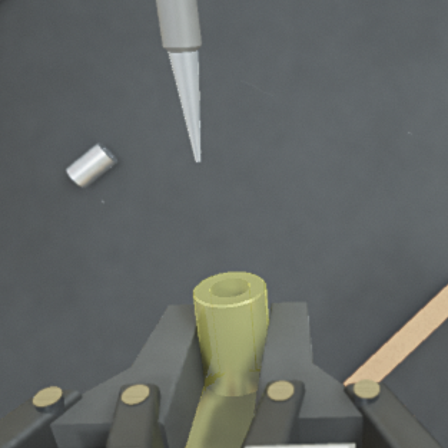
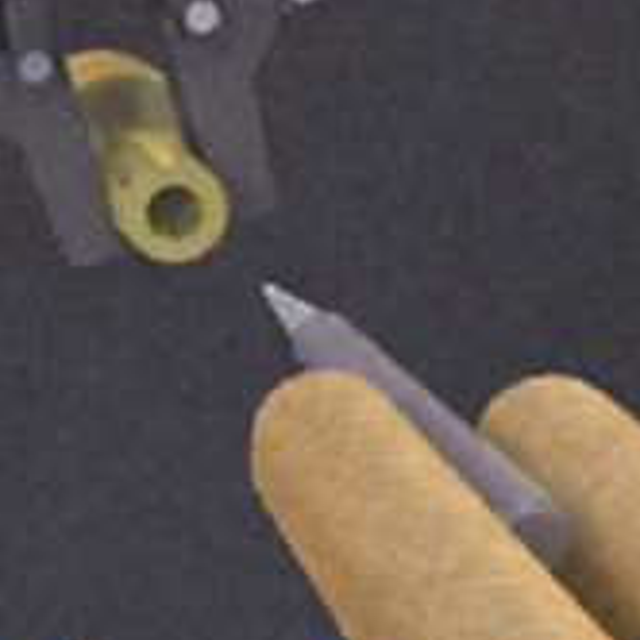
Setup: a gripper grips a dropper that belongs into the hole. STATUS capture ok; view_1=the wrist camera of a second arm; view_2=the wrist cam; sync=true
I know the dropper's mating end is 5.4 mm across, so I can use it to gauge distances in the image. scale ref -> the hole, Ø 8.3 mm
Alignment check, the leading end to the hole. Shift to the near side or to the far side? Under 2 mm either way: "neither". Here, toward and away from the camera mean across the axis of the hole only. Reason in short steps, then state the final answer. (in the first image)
The first image: leading end at (198, 161), hole at (229, 287)
The second image: leading end at (268, 289), hole at (175, 212)
Let g be the gap along the axis, d the offset away from the first image's camera, and s the offset to the right in the first image
s ≈ -3.5 mm
In the first image it looks 25.9 mm out along the axis: 0.88 g + 0.47 d + 0.01 s = 25.9
In the second image it looks 14.7 mm out along the axis: 0.31 g + 0.93 d - 0.19 s = 14.7
Solving: g = 26.0 mm, d = 6.4 mm
Final answer: near side

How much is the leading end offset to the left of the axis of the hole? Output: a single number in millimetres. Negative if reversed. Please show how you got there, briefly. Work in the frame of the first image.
Leading end at (198, 161), hole at (229, 287)
Gap along the axis ≈ 25.9 mm
Pushed straight in, it lands at (211, 276)
Its miss has a component of 17.0 px left
Scale that way ≈ 4.79 px/mm
Offset = 17.0 / 4.79 = 3.5 mm
Final answer: +3.5

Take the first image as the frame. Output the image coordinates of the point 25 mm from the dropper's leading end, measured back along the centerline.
(180, 29)

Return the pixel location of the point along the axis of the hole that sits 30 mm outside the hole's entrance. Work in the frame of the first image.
(215, 147)

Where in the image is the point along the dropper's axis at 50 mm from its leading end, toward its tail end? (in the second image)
(414, 427)

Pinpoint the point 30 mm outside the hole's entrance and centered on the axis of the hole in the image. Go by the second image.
(227, 270)

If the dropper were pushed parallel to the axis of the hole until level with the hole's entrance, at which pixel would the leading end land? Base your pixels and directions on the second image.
(218, 237)

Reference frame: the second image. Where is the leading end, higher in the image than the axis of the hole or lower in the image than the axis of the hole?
lower
